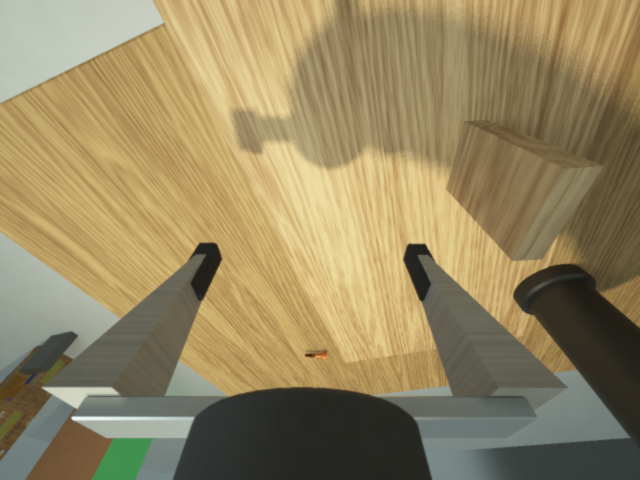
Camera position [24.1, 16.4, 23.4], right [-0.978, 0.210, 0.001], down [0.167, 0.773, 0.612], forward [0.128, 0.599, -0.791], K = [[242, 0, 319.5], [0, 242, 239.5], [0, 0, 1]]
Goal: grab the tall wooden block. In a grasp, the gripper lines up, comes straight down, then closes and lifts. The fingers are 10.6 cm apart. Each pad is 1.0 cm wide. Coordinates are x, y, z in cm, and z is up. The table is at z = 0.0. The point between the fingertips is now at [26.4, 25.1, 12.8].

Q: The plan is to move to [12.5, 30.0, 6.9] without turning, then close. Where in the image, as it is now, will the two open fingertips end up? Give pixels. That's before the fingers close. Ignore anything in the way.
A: [428, 221] and [558, 221]

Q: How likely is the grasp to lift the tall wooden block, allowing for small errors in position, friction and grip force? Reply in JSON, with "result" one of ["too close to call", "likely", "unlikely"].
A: {"result": "likely"}

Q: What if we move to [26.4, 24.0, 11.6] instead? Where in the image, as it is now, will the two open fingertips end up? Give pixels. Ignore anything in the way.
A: [217, 224] and [399, 224]

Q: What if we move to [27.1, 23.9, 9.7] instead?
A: [217, 208] and [380, 208]
